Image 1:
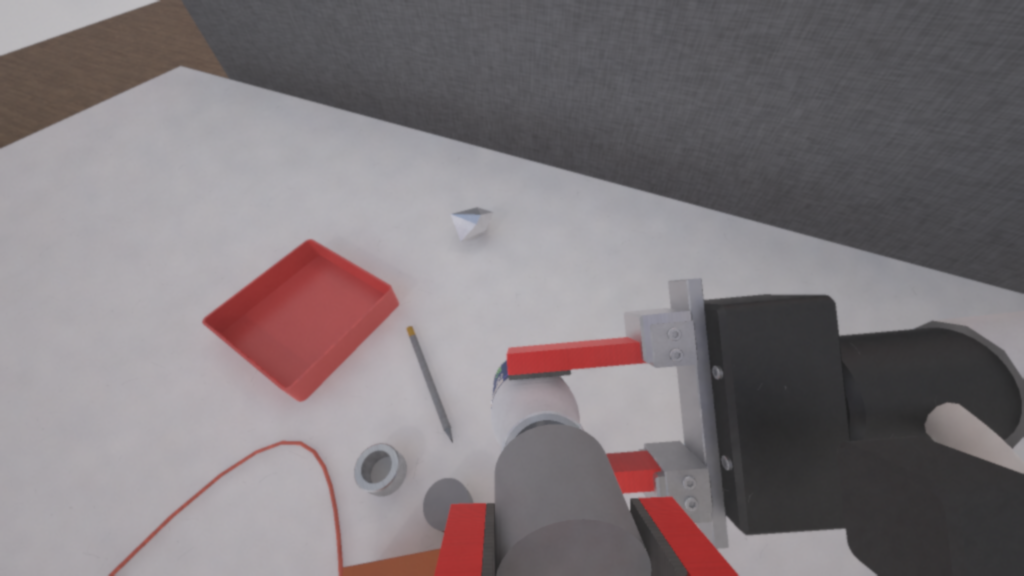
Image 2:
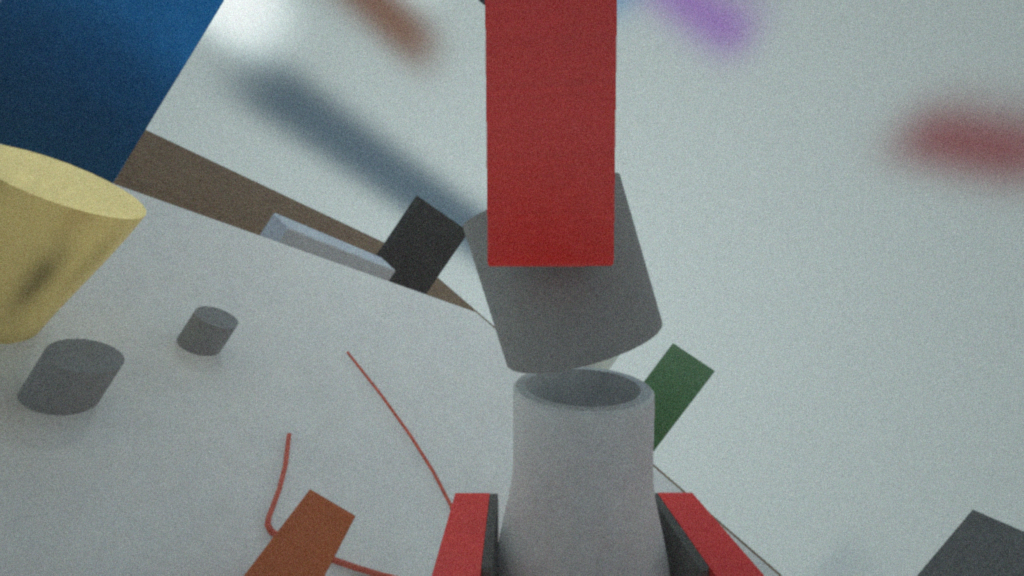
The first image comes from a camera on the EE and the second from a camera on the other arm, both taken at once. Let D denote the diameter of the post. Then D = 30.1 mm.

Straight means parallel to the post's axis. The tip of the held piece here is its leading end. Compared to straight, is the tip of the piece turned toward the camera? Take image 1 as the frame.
Yes

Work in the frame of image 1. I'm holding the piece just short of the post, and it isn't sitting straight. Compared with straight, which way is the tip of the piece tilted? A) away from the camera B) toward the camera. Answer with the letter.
B
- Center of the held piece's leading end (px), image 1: (551, 473)
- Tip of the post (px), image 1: (547, 458)
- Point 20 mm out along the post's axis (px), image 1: (556, 491)
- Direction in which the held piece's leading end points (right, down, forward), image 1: [-0.05, -0.27, 0.96]
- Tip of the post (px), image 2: (581, 384)
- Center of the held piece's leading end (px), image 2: (581, 341)
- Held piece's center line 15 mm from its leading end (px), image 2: (561, 275)
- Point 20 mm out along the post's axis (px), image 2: (582, 294)
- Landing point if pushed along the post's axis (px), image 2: (581, 385)
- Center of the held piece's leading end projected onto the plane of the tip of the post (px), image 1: (547, 458)
